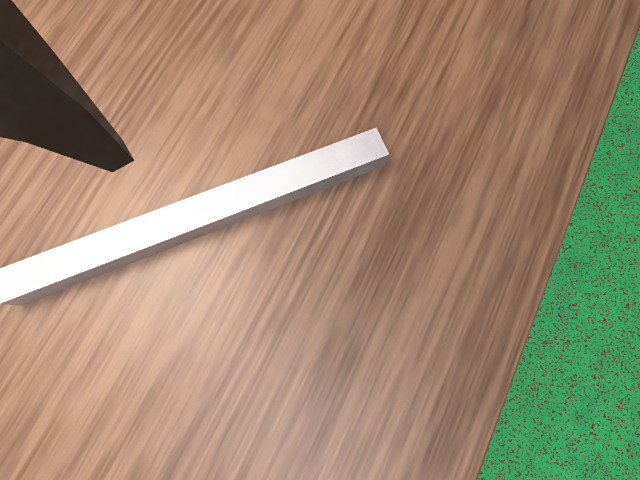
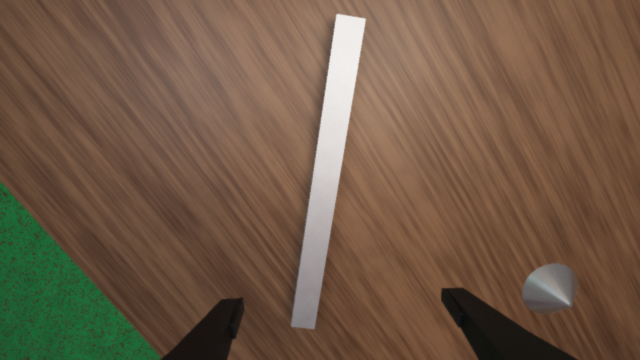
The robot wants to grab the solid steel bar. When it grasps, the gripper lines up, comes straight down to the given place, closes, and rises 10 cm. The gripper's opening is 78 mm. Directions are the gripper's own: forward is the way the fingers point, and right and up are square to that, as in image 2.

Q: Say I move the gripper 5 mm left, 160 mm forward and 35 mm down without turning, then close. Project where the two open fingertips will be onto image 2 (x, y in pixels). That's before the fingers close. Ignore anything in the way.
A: [275, 232] and [365, 228]

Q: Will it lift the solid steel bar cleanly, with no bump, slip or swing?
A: No

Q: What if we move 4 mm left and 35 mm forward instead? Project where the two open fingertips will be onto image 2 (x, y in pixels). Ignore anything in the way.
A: [249, 263] and [407, 255]

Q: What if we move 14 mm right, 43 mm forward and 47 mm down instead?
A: [292, 333] and [434, 326]

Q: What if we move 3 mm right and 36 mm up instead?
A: [243, 217] and [452, 208]

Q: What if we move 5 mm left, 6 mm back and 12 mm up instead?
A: [224, 285] and [435, 275]

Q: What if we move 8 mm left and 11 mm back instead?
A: [217, 321] and [430, 310]

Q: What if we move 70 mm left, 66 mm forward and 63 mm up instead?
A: [124, 132] and [271, 126]

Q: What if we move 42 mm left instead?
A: [136, 308] and [336, 299]

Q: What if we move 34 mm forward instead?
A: [256, 263] and [415, 255]
